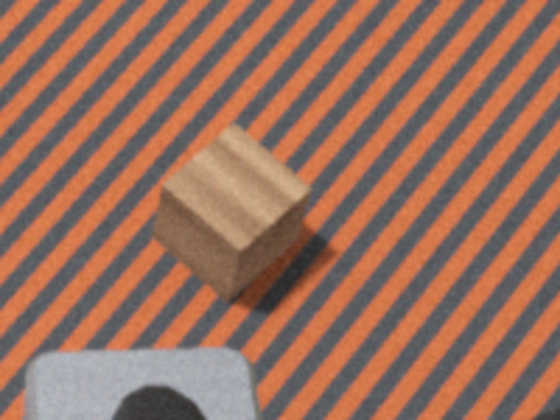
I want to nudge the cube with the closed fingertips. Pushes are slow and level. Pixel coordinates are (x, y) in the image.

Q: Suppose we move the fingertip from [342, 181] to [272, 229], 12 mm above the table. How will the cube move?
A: It slides, and turns clockwise by about 40° (seen from above).
